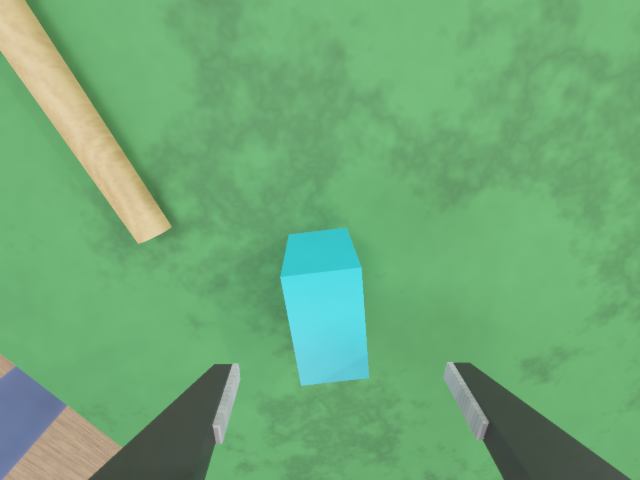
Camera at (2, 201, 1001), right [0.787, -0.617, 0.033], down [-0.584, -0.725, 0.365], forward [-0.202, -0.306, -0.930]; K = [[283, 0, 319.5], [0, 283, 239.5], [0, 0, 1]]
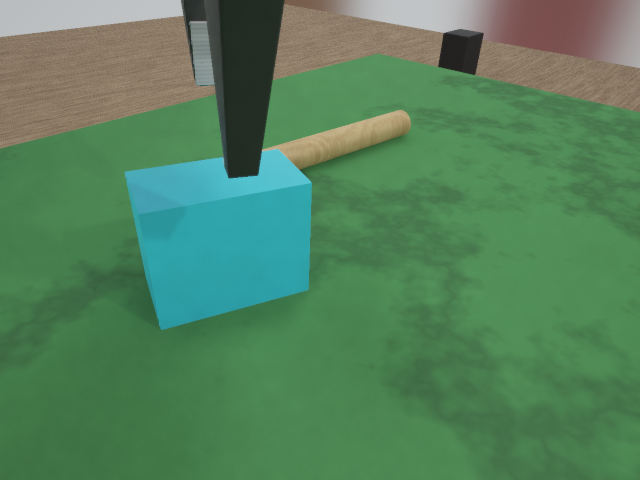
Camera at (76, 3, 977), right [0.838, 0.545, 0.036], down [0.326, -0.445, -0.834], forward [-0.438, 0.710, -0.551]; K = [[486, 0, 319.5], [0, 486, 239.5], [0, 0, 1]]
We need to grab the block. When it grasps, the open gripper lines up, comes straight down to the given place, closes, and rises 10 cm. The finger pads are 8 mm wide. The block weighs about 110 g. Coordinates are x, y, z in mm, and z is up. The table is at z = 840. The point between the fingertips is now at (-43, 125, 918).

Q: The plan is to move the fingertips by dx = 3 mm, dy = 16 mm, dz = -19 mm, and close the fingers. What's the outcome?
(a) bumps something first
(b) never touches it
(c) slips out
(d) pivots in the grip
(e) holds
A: b

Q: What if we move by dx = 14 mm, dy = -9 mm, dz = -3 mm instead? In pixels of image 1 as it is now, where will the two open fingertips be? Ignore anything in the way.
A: (283, 359) and (482, 358)

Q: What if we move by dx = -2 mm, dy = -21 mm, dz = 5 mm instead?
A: (270, 414) and (471, 412)
